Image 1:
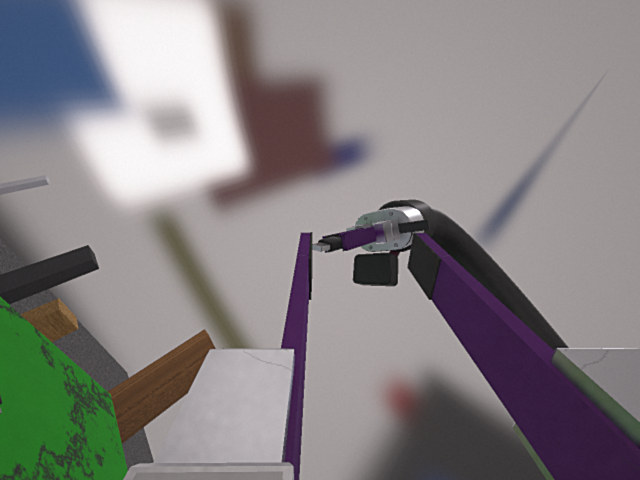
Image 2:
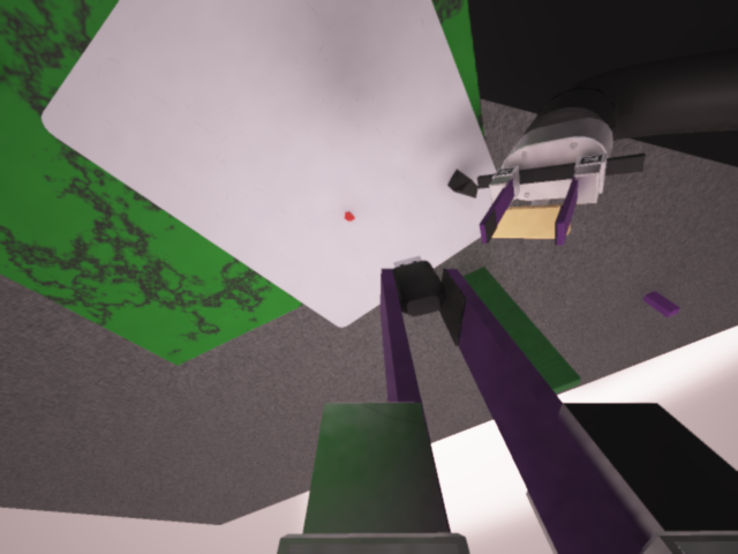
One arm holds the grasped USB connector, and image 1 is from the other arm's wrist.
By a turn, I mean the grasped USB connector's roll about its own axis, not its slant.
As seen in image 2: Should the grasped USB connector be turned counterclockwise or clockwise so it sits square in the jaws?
Clockwise

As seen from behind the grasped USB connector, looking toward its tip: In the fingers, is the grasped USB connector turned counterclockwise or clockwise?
Counterclockwise

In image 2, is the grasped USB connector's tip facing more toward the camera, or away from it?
Away
